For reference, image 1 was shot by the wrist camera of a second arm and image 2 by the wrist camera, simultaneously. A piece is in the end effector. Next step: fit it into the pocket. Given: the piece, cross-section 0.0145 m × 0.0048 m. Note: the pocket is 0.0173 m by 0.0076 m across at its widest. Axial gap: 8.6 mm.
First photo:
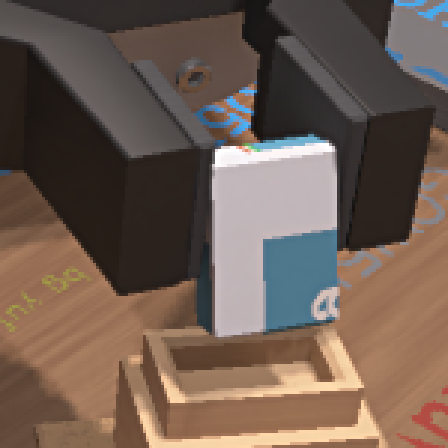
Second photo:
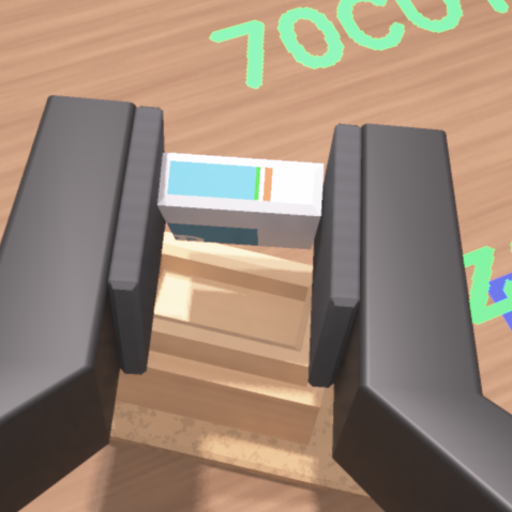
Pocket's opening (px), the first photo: (251,359)
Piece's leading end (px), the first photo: (267,327)
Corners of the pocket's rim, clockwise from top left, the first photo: (169,342), (315,331), (336,375), (185,387)
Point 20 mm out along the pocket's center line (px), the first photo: (272,219)
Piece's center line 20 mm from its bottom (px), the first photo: (264,151)
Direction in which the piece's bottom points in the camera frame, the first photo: [0.07, 0.97, 0.23]
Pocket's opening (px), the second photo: (227,295)
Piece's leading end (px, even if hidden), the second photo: (245,224)
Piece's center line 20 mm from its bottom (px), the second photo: (241,183)
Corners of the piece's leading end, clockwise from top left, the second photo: (187,206), (305,214), (303,242), (184,234)
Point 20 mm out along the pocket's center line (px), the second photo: (233,202)
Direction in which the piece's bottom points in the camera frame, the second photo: [-0.05, 0.21, 0.98]
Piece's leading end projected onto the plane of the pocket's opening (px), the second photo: (241,262)
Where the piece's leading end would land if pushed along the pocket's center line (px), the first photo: (258,386)
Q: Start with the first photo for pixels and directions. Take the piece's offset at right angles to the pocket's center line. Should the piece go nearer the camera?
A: No
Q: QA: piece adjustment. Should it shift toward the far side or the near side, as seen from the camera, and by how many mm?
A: Far side, 4.4 mm
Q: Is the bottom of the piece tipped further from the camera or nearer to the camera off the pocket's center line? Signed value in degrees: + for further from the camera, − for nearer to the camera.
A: -18
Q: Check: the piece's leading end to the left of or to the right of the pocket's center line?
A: Right
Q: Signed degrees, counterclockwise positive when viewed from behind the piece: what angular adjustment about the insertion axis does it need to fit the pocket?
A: -10
